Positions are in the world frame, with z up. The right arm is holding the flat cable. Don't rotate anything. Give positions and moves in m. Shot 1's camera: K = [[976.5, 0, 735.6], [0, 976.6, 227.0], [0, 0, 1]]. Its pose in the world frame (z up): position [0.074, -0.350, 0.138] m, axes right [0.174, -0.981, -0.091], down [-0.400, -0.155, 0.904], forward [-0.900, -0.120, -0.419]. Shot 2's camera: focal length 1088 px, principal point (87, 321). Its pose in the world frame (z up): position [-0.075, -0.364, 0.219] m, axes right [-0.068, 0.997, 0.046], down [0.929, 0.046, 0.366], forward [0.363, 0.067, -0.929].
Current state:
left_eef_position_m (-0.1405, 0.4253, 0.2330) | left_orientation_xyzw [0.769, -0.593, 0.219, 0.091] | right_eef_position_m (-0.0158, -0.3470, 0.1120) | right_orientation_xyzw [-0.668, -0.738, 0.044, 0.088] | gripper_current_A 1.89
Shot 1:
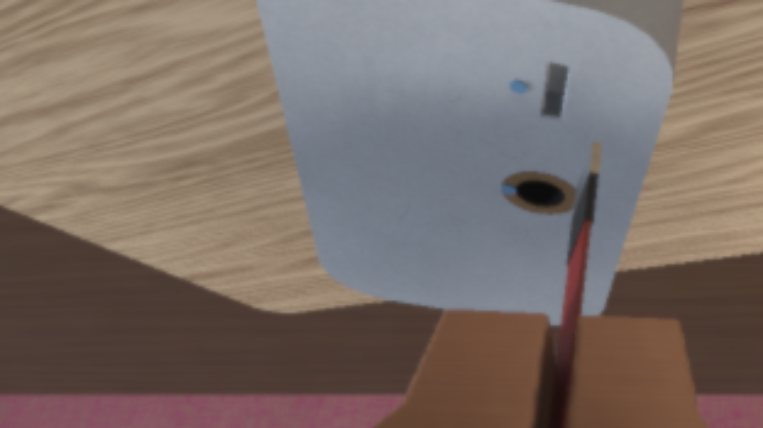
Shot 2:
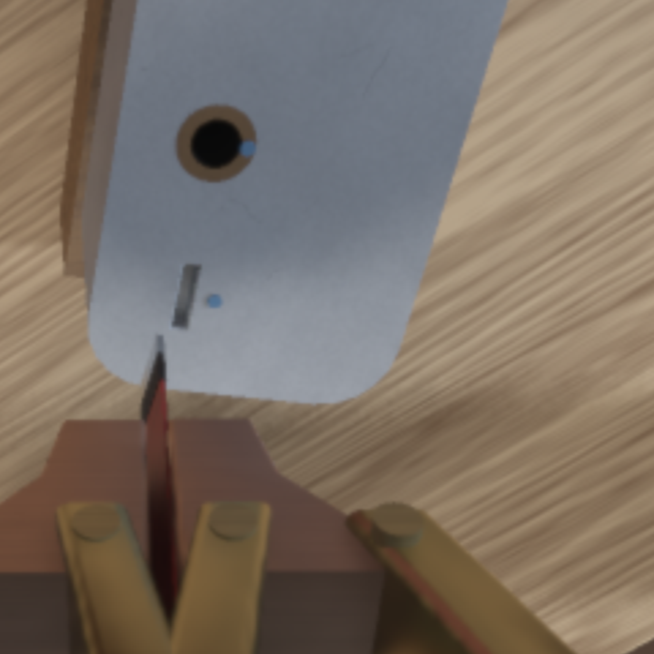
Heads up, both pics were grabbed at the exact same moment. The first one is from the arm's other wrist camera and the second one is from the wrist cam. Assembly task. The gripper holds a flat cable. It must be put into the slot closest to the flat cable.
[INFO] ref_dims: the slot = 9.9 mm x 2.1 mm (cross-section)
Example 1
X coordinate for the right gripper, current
-0.0158 m

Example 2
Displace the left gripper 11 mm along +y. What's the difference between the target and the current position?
(0.0000, 0.0110, 0.0000)

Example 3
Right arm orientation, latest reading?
[-0.668, -0.738, 0.044, 0.088]

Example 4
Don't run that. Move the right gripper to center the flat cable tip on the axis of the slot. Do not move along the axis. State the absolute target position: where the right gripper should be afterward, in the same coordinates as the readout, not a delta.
(-0.0194, -0.3417, 0.1125)
